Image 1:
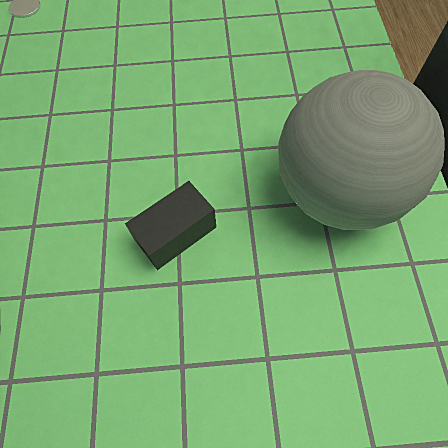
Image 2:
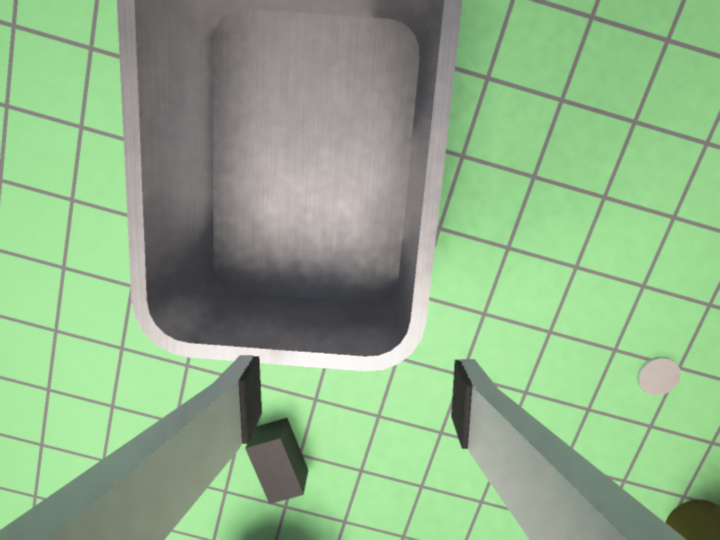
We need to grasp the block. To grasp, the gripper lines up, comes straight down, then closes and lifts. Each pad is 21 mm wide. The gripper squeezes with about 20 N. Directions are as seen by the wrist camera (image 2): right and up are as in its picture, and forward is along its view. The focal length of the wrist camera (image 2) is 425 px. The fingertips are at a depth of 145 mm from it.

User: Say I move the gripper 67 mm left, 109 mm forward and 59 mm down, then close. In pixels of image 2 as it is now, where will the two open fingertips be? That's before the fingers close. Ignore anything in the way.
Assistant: [192, 434] and [300, 436]

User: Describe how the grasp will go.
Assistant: It's held firmly, and lifts cleanly.
